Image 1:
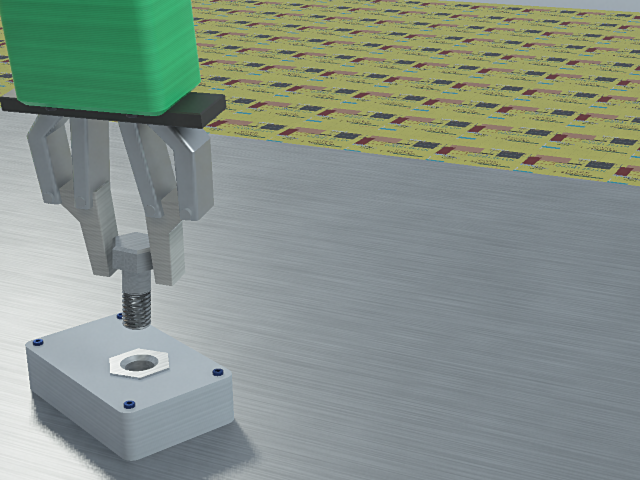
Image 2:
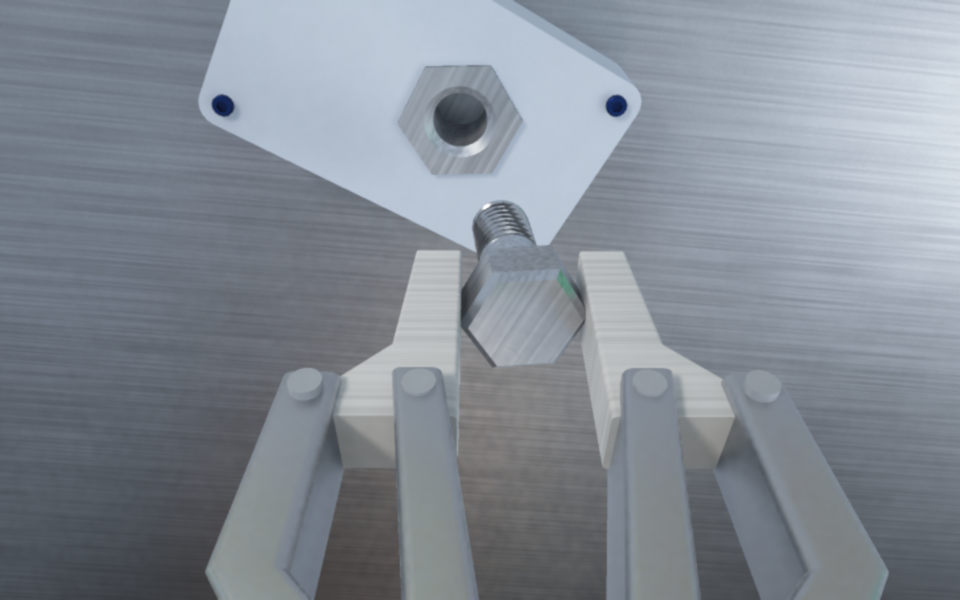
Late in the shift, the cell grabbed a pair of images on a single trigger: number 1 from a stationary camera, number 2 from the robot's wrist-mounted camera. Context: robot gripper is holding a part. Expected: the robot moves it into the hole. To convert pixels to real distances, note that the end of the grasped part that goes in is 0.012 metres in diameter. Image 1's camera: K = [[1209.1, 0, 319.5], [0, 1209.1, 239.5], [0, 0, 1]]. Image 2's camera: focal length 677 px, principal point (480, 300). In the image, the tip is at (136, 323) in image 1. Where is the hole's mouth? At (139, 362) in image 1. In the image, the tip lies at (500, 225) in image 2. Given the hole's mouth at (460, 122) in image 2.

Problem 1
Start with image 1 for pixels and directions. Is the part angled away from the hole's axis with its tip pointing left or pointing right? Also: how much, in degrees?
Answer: left, 4 degrees

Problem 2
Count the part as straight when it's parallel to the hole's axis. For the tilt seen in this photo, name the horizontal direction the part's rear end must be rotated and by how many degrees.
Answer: Left, 4°

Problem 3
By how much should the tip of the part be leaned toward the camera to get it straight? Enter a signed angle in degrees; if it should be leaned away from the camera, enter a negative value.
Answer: 3°

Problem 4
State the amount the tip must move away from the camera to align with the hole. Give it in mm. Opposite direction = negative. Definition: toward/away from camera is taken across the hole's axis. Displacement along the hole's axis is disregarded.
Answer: 16.2
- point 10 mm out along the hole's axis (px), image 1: (137, 341)
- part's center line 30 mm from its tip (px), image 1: (136, 256)
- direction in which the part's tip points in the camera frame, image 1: [-0.06, 0.92, 0.38]
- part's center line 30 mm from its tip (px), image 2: (520, 302)
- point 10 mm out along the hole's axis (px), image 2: (459, 136)
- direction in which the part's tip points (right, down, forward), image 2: [-0.09, -0.53, 0.84]
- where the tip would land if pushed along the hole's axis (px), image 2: (497, 179)
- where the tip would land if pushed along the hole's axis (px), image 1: (141, 379)
